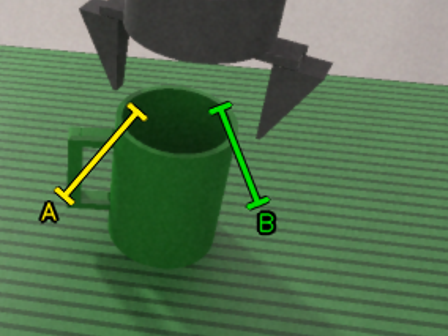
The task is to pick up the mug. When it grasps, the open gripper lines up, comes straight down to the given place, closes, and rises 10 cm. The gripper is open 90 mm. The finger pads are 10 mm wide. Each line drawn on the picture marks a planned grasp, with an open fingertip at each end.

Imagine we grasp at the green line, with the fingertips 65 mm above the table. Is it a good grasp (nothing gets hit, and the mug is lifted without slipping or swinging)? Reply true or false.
false
